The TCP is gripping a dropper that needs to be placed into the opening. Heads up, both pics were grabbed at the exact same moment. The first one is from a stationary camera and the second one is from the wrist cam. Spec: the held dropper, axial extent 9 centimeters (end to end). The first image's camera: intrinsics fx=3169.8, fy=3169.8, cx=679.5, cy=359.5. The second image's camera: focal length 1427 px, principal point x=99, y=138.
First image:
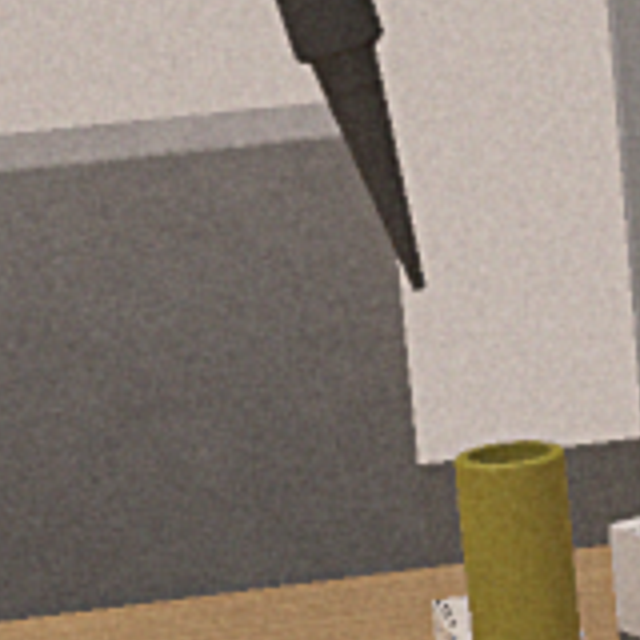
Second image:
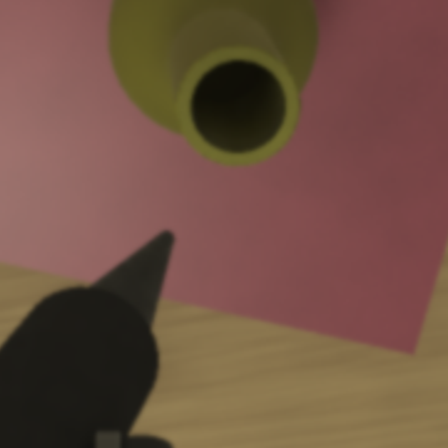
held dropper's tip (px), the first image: x=419, y=289
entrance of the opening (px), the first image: x=509, y=453
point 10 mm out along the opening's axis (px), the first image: x=504, y=398
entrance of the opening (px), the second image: x=238, y=106
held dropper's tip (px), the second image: x=166, y=238
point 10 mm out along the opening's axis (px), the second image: x=243, y=119
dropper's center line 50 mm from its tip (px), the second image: x=73, y=376
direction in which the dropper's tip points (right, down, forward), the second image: [0.24, -0.22, 0.95]
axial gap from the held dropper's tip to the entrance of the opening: 3.3 cm
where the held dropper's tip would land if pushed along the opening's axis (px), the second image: x=162, y=179
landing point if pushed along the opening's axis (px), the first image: x=438, y=474
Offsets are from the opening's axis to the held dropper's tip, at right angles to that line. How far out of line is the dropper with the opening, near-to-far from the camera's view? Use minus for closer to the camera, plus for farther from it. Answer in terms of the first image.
-11 mm
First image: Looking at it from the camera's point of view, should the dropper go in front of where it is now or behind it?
behind
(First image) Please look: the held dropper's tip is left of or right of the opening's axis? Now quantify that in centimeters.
left, 1.3 cm
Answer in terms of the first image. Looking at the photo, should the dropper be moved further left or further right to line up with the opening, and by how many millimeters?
Further right, 13 mm
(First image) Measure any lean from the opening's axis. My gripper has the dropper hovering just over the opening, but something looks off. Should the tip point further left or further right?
Further left.
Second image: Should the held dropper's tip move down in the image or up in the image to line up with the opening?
up
